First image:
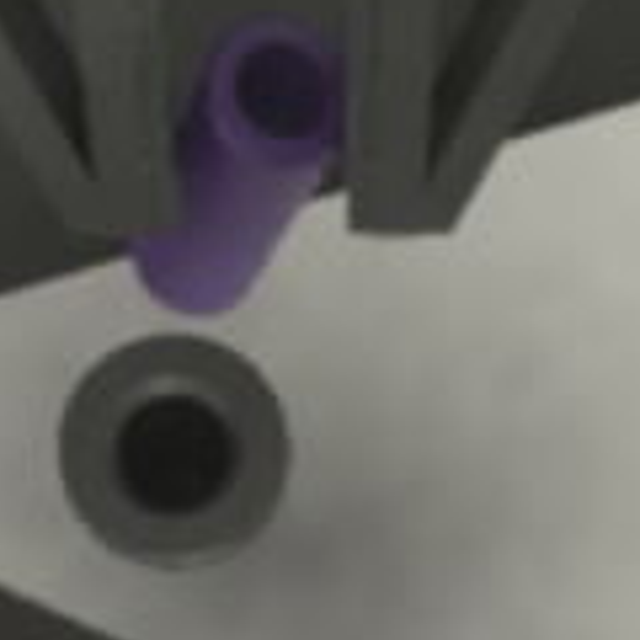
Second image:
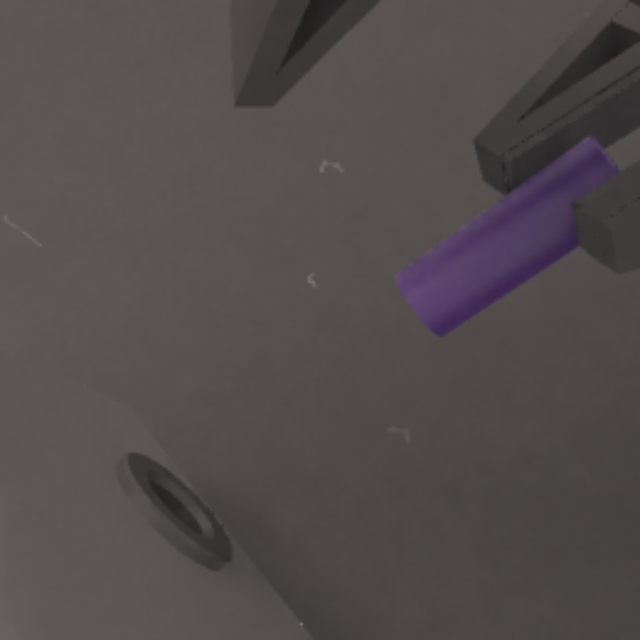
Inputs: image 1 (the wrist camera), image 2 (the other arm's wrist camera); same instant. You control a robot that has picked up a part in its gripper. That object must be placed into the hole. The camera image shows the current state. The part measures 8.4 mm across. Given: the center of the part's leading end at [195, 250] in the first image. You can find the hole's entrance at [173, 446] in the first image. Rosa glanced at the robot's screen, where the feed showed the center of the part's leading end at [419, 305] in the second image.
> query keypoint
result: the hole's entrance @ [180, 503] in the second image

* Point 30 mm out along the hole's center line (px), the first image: [145, 288]
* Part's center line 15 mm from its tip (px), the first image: [249, 149]
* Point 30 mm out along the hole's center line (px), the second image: [366, 319]
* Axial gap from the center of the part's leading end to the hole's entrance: 34.8 mm
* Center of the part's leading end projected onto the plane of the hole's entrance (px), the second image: [194, 524]
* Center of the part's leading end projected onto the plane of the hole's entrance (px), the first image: [218, 441]
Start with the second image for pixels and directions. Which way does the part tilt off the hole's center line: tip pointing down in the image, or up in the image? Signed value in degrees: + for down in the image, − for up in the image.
-10
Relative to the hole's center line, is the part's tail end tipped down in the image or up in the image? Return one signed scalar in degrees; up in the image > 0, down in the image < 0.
-10
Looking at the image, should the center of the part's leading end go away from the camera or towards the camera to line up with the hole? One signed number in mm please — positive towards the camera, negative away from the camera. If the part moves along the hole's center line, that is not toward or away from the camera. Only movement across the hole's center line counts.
-2.1
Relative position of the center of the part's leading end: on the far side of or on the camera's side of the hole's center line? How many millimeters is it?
Camera's side, 2.1 mm
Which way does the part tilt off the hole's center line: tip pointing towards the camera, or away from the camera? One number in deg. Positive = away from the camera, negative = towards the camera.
+11
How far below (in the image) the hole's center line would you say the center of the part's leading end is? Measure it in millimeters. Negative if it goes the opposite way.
+2.8
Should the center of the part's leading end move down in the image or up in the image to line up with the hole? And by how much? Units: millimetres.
Up, 2.8 mm
